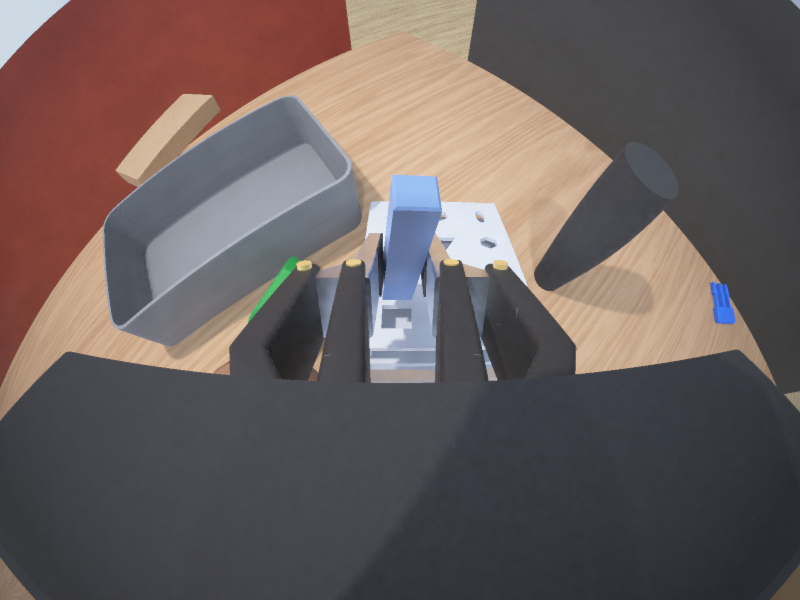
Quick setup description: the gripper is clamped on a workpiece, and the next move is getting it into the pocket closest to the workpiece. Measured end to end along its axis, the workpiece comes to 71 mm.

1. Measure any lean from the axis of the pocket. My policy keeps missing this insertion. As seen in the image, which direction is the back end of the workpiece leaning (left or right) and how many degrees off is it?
Right, 5.4 degrees
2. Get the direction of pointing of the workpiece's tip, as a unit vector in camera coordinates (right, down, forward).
[-0.10, 0.37, 0.92]
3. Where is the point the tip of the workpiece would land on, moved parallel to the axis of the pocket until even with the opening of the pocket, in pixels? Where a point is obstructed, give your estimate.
(396, 303)
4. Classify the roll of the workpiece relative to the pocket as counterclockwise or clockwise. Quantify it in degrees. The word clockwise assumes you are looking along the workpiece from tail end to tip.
Counterclockwise, 3.7 degrees
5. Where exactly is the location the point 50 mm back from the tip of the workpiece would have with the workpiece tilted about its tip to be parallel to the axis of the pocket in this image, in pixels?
(394, 196)
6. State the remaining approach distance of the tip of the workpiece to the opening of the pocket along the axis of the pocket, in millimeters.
12.3 mm
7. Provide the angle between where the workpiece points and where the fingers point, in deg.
49.1 degrees
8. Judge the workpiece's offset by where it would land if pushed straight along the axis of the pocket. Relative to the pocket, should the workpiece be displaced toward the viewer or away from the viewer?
Toward the viewer
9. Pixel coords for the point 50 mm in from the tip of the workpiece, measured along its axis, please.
(408, 229)
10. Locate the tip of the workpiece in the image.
(396, 287)
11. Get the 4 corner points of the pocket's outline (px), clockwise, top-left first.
(382, 305), (411, 305), (412, 328), (381, 328)
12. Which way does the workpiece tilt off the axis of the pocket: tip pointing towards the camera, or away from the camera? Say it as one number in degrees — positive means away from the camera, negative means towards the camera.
20.3
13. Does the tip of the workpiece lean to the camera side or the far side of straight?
It leans to the far side, by 20.3°.
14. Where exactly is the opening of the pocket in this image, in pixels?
(396, 316)
